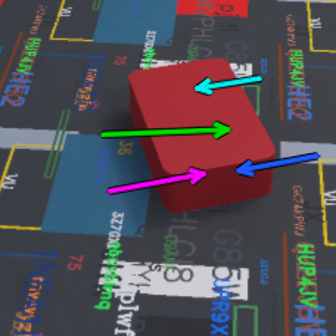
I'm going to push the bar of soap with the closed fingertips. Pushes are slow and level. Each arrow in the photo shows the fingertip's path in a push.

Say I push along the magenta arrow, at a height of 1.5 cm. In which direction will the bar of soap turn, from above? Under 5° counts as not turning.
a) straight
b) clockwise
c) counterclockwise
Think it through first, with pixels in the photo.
The push goes from (109, 191) to (203, 173).
In the photo, it goes mostly right.
The center of mass is at (197, 130). Projected to the push's height, it's at (198, 125).
The push's line passes below the center of mass.
Pushing right, below the center of mass, turns it counterclockwise.
Answer: c
